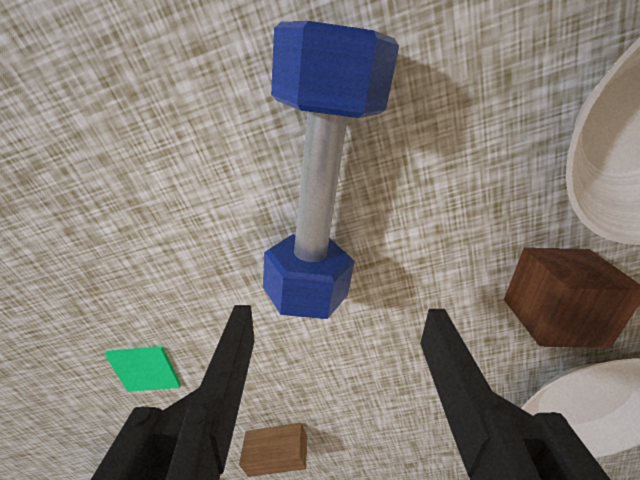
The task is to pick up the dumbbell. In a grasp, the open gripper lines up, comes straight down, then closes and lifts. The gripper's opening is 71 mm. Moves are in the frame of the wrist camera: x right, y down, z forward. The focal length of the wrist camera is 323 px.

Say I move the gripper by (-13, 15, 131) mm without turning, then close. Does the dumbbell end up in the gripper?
No.
